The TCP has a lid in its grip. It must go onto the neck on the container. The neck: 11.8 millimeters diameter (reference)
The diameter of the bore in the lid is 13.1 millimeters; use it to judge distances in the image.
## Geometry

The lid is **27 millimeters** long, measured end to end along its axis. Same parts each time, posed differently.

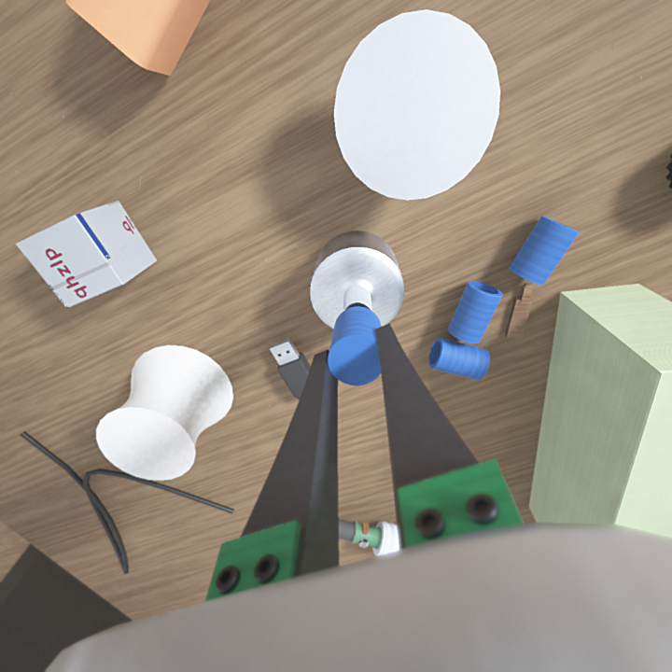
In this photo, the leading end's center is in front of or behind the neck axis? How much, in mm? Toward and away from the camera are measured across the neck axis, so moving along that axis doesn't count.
0 mm
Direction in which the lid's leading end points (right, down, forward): [0.07, -0.39, 0.92]
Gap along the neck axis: 11 mm

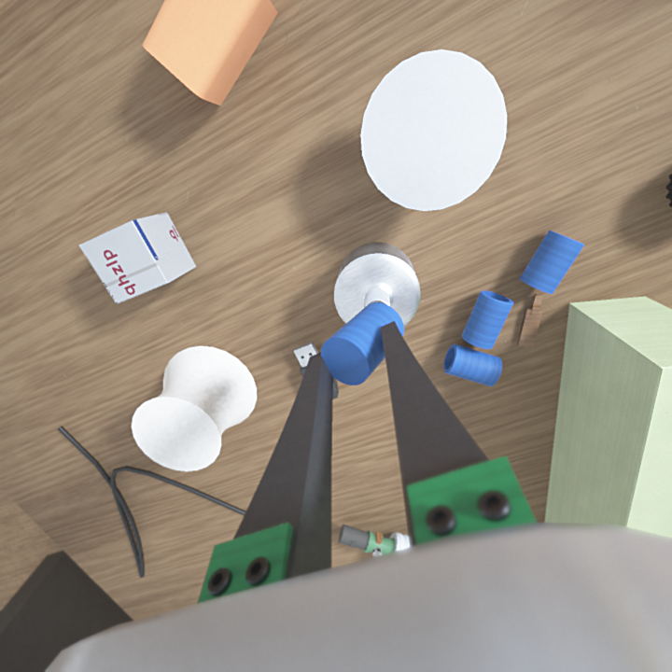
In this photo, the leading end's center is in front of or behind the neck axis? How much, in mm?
6 mm in front
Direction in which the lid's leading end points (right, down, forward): [0.53, -0.46, 0.71]
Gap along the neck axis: 28 mm

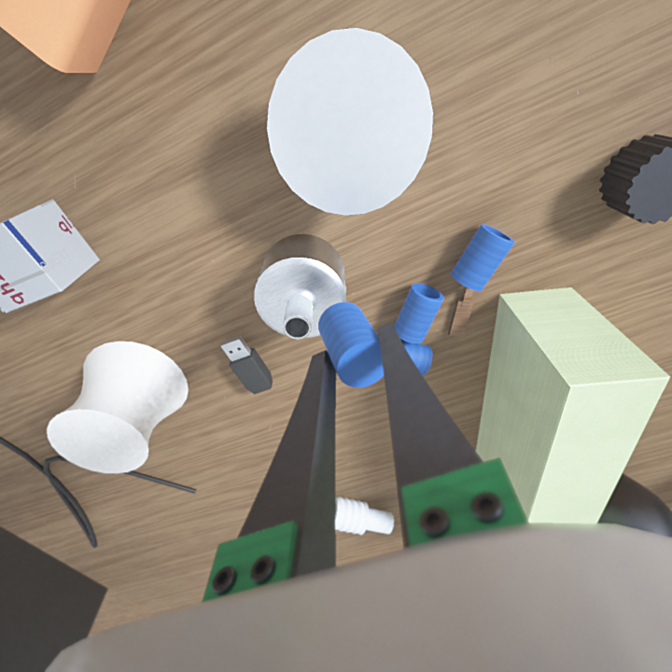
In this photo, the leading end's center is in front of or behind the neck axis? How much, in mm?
11 mm in front
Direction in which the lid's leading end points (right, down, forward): [-0.26, -0.52, 0.81]
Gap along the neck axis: 12 mm

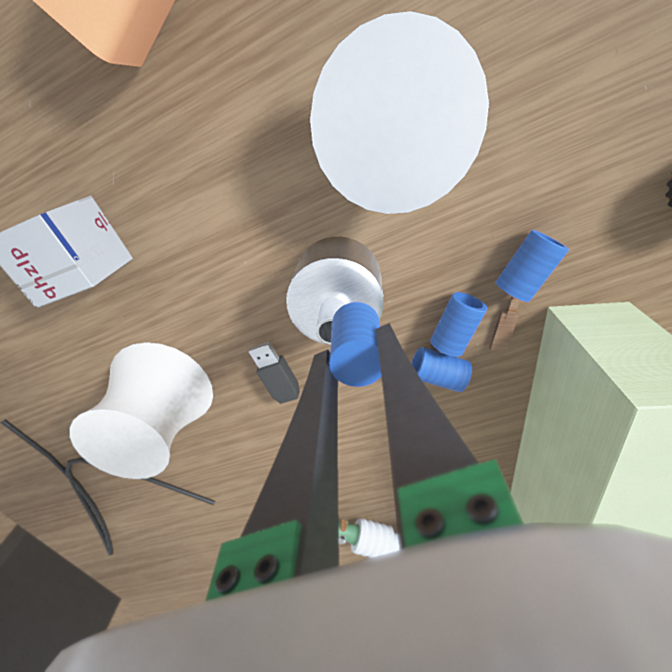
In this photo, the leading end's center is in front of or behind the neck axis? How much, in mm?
6 mm in front
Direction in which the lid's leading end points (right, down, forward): [0.02, -0.51, 0.86]
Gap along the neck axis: 2 mm

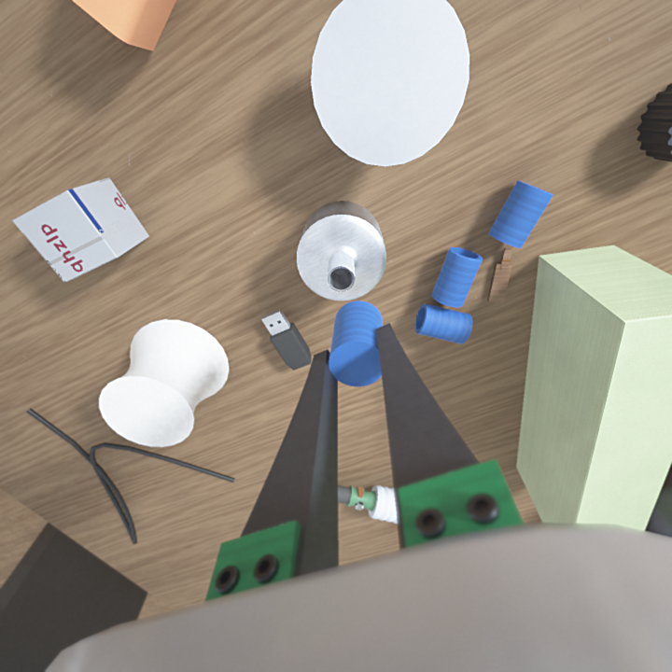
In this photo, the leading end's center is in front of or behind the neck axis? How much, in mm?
7 mm behind
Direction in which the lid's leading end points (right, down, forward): [0.07, -0.53, 0.84]
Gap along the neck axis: 25 mm

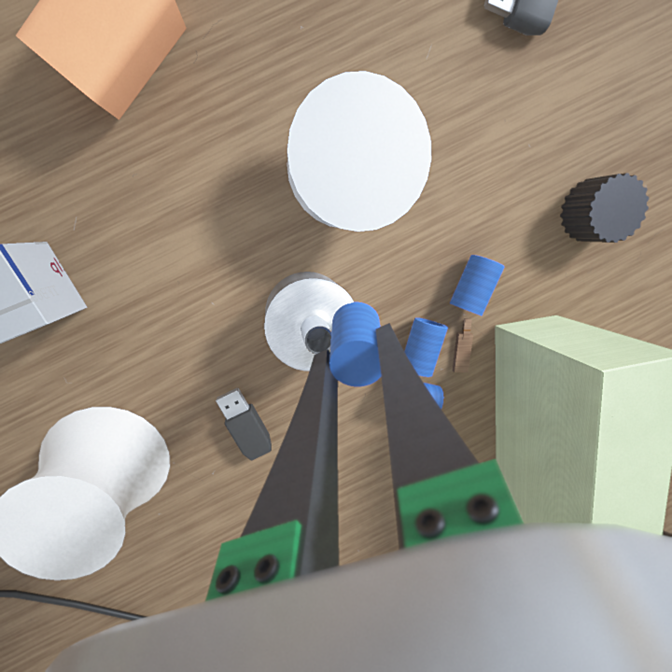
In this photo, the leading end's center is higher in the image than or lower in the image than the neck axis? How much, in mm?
8 mm higher
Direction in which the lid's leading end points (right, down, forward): [0.02, -0.51, 0.86]
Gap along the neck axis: 6 mm

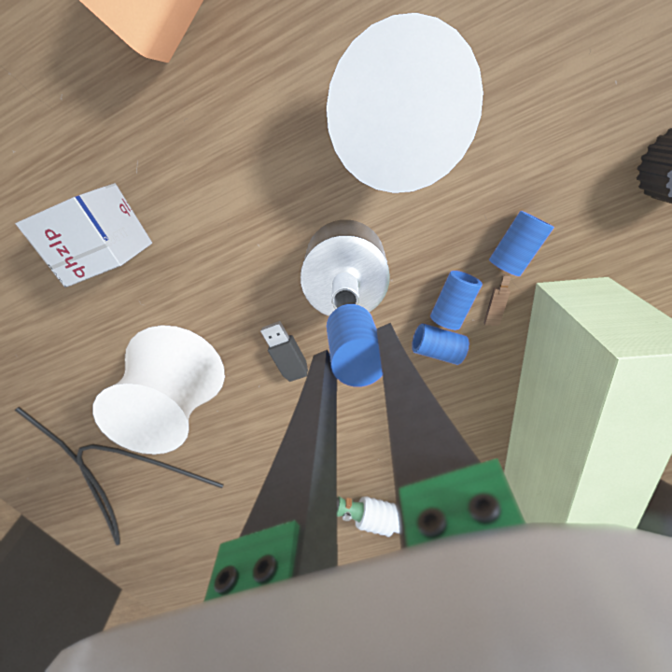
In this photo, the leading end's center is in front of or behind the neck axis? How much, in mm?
1 mm in front
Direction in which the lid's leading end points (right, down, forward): [-0.08, -0.47, 0.88]
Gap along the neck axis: 23 mm

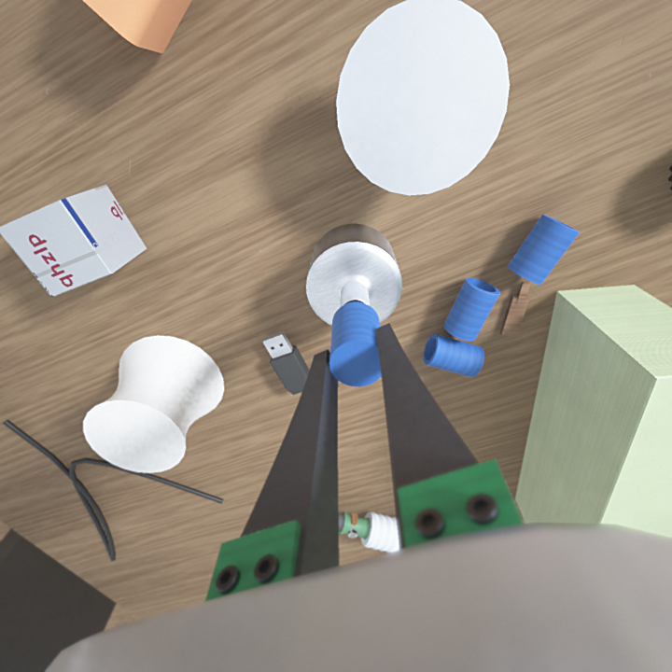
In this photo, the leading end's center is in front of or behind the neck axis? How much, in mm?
0 mm
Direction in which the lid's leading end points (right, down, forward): [0.02, -0.51, 0.86]
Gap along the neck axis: 8 mm
